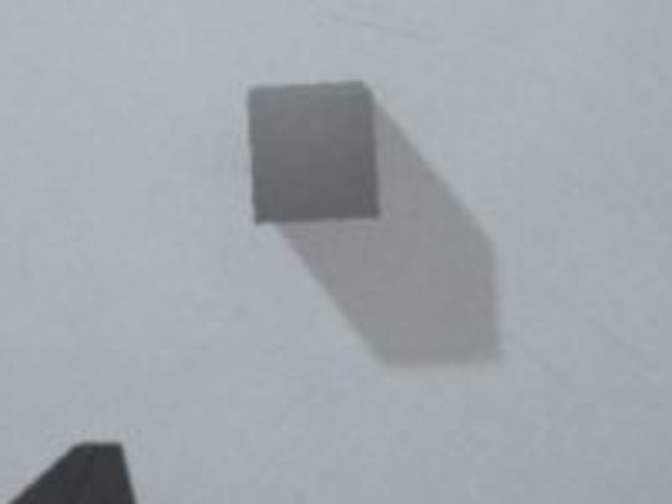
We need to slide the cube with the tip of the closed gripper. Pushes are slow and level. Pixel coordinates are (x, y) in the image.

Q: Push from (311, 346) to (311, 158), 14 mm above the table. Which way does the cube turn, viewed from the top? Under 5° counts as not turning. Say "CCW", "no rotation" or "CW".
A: no rotation
